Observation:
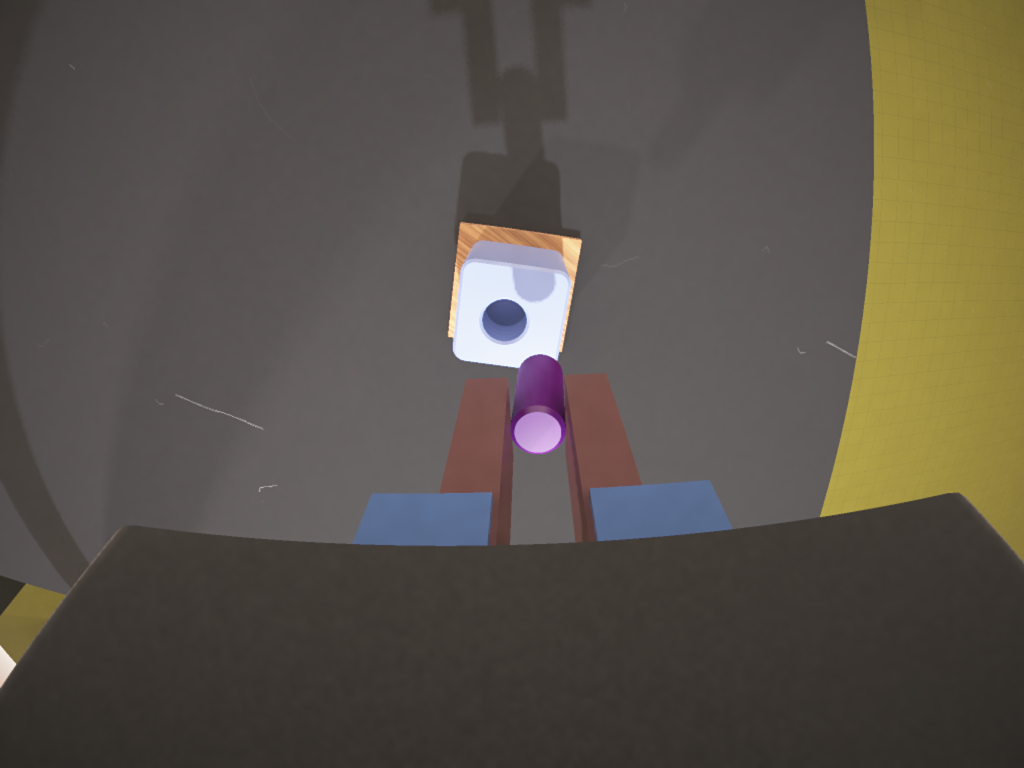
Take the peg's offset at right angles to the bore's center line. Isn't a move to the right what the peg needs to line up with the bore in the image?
No
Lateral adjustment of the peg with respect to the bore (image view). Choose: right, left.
Left
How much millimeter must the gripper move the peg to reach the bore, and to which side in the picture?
12.0 mm to the left
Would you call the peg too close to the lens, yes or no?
No
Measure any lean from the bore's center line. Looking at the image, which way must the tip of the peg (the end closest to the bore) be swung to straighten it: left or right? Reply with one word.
left
